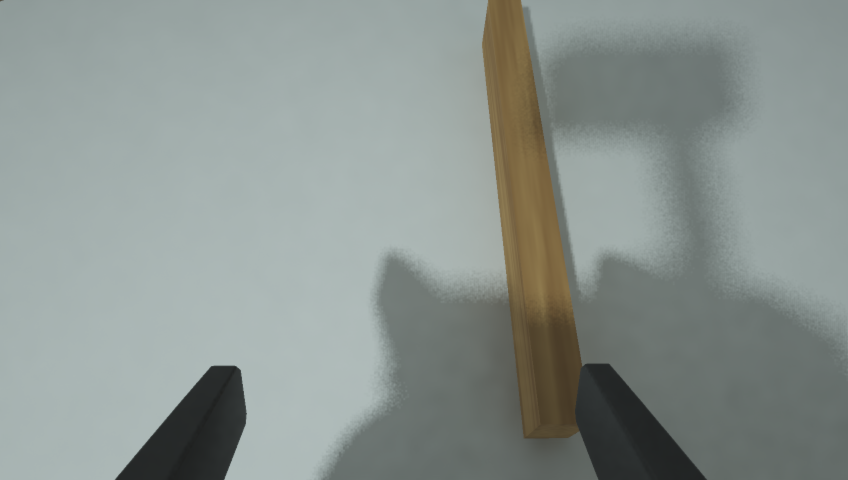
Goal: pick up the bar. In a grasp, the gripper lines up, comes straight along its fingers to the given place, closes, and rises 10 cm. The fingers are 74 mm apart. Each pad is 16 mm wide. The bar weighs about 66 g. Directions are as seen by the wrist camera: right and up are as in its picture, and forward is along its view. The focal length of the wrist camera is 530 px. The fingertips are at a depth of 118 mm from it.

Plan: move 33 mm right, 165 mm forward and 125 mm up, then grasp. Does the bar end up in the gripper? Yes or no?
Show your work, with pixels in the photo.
Open fingertips: (411, 68) and (549, 69)
Their height above the table: 9 mm
Way in: clear.
The fingers overlap it by 42 mm from their tips.
Width at the pads: 18 mm
Once gripped, the pads press on it head-on.
Weight: about 66 g
Center of mass: (522, 182)
The pads can hold that.
Answer: Yes

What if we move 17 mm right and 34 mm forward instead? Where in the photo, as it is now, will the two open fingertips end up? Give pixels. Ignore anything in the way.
(345, 357) and (603, 356)

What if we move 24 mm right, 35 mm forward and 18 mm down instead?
(370, 422) and (626, 420)

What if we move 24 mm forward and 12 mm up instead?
(274, 321) and (551, 320)

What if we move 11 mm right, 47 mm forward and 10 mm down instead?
(332, 380) and (570, 378)
